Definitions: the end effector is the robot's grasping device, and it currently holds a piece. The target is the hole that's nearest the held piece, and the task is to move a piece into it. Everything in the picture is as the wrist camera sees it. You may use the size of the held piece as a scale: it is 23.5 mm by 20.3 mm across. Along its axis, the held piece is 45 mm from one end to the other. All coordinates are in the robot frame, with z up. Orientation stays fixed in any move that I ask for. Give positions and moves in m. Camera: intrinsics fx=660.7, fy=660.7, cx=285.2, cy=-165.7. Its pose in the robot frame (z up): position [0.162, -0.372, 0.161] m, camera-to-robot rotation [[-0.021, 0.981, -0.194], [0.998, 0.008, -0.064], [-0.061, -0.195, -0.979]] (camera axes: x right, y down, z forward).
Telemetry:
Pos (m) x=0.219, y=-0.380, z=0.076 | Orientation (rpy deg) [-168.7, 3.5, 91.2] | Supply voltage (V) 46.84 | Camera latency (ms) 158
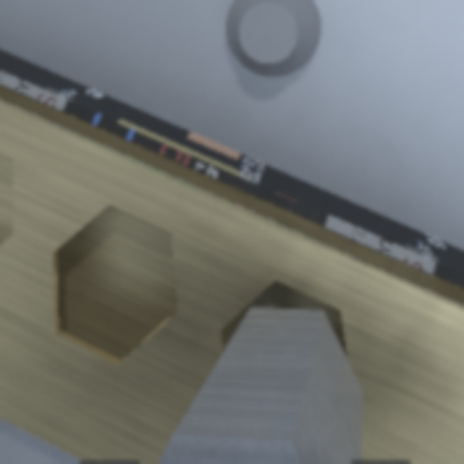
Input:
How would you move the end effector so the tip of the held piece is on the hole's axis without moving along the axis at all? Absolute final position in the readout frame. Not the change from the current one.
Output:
x=0.219, y=-0.380, z=0.076
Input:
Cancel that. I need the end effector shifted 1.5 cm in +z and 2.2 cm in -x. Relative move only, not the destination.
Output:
x=-0.022, y=0.000, z=0.015
